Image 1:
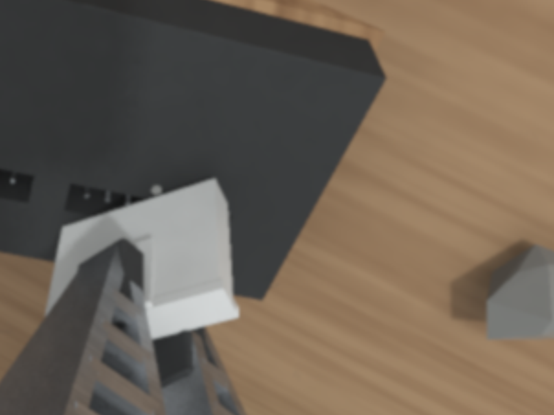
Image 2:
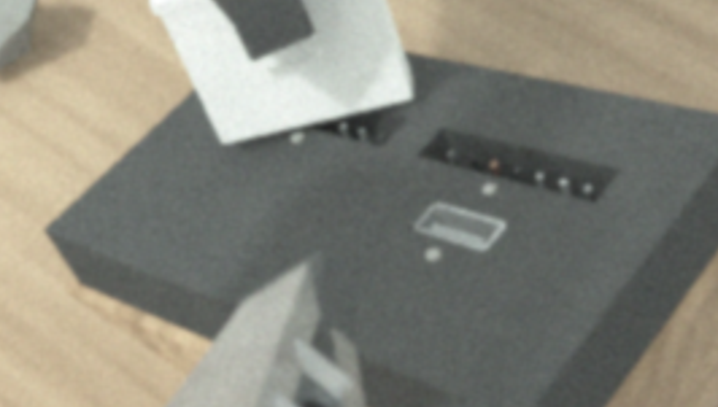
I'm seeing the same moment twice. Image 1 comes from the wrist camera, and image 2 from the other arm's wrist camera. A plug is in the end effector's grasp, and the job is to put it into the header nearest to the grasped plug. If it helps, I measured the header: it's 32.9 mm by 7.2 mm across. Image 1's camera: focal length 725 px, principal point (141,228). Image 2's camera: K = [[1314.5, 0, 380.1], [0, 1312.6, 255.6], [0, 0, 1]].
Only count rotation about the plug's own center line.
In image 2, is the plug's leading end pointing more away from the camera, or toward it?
Away
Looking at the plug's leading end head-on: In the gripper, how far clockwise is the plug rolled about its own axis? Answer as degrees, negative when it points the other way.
-15.4
